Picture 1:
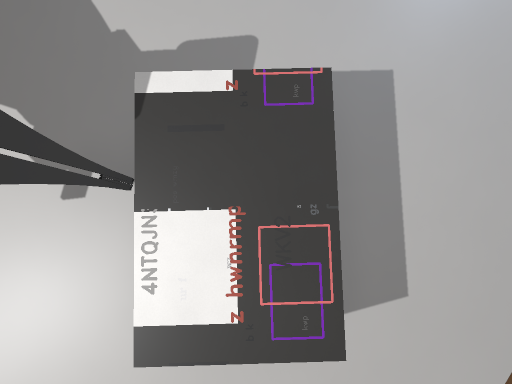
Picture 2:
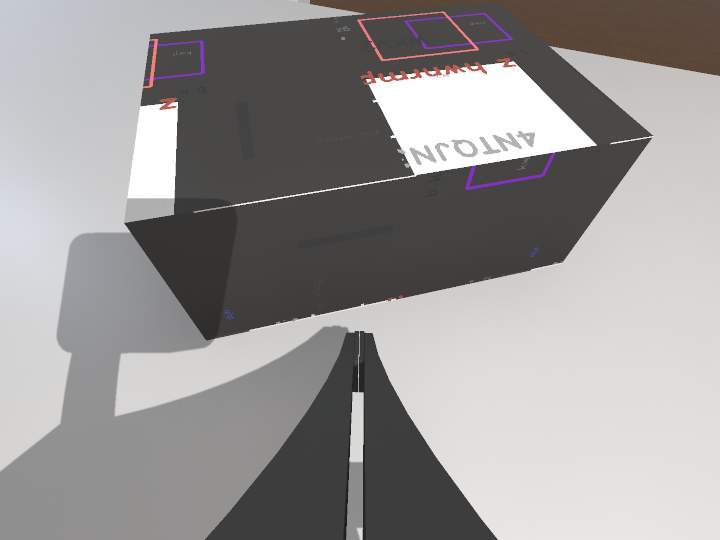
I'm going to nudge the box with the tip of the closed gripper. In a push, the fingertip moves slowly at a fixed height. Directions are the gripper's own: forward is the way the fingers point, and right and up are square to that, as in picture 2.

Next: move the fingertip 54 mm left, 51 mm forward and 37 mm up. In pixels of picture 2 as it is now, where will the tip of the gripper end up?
(244, 214)

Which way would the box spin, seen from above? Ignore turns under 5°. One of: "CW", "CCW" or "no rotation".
CW
